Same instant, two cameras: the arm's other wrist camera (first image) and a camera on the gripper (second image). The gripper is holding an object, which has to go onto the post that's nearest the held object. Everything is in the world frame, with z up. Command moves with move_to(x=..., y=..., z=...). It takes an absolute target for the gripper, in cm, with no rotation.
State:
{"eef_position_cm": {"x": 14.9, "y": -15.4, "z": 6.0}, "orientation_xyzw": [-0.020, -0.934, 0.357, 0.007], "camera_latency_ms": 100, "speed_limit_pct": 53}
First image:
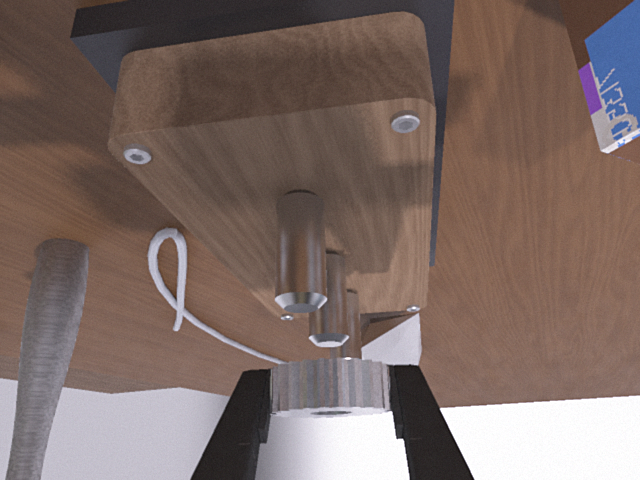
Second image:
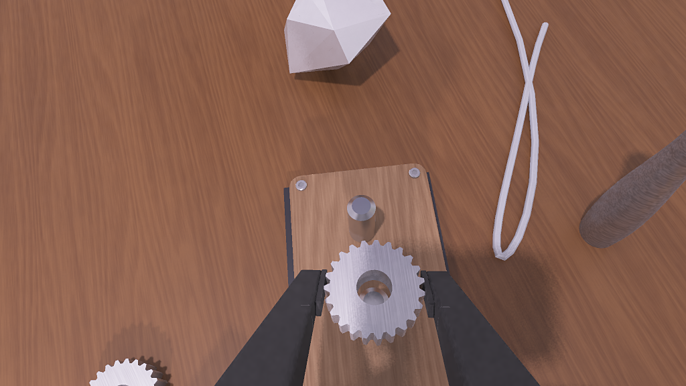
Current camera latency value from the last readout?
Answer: 100 ms

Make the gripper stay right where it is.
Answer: move_to(x=14.9, y=-15.4, z=6.0)
